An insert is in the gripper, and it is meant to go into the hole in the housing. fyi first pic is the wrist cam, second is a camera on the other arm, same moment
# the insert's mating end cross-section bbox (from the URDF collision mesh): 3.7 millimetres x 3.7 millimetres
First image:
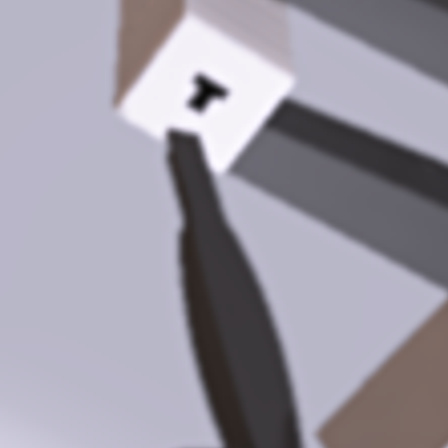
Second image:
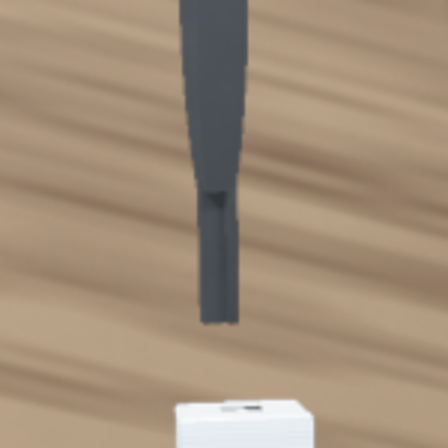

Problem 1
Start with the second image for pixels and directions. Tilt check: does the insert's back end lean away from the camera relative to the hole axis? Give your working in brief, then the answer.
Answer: If it were straight, the insert would be seen about 87° from end-on
It's seen about 76° from end-on
Its back end leans 87 - 76 = 11° towards the camera, so its tip points away from the camera
Final answer: no

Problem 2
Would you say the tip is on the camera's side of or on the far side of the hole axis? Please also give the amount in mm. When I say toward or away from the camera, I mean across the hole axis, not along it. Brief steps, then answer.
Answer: The second image: tip at [217, 321], hole at [241, 408]
The first image: tip at [177, 142], hole at [203, 95]
Let g be the gap along the axis, d the offset away from the second image's camera, and s the offset to the right in the second image
s ≈ -2.2 mm
In the second image it looks 9.5 mm out along the axis: 0.99 g + 0.12 d = 9.5
In the first image it looks -2.8 mm across the axis (right is positive): -0.77 d + 0.63 s = -2.8
Solving: g = 9.4 mm, d = 1.8 mm
Final answer: far side, 1.8 mm

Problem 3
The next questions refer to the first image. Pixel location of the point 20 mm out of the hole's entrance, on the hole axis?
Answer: [206, 187]

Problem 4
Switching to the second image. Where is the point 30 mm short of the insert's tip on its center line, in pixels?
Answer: [213, 37]

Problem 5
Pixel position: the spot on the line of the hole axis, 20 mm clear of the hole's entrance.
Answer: [235, 222]

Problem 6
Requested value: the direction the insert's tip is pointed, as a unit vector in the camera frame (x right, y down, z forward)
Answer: [0.02, 0.94, 0.33]

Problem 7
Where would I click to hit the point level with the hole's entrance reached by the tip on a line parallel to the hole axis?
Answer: [220, 407]

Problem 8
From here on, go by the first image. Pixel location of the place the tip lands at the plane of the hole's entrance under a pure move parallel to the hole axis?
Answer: [177, 101]

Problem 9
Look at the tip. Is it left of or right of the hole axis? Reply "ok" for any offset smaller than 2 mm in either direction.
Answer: left

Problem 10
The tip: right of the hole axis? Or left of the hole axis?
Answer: left

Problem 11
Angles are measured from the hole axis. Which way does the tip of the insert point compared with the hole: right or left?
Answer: Left

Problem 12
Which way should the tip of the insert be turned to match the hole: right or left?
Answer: Right
